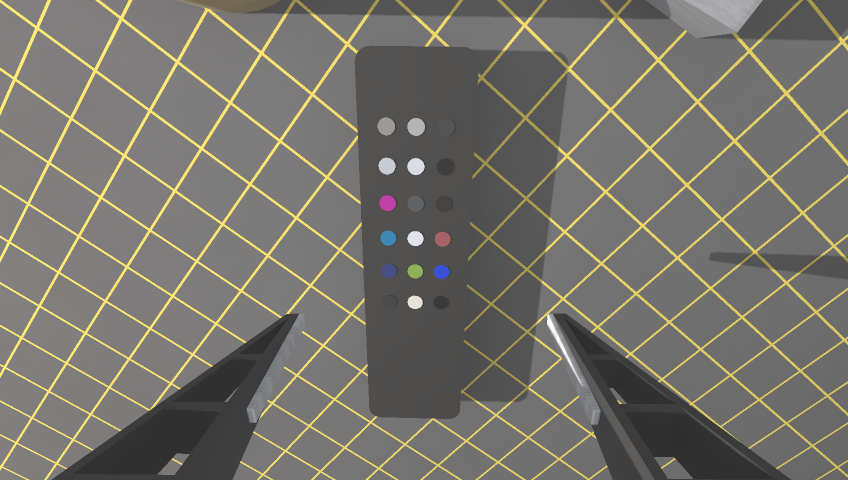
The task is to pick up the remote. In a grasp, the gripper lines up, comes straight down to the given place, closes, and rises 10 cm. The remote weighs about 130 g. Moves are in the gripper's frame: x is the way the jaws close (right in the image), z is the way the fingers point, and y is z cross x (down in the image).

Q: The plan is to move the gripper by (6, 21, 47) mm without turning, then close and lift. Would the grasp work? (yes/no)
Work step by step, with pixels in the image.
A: Open fingertips: (355, 303) and (529, 303)
Their height above the table: 36 mm
Way in: clear.
Between the pads: nothing. They close 17 mm short of it.
Answer: no

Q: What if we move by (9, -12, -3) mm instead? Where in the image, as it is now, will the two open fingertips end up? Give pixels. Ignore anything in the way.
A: (327, 289) and (585, 289)

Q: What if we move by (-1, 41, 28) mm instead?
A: (333, 369) and (517, 369)

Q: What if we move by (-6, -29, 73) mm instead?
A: (330, 174) and (498, 172)

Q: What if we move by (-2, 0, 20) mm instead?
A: (314, 289) and (526, 288)

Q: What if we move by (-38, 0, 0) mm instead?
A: (183, 319) and (422, 319)

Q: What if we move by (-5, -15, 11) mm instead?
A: (295, 261) and (528, 261)
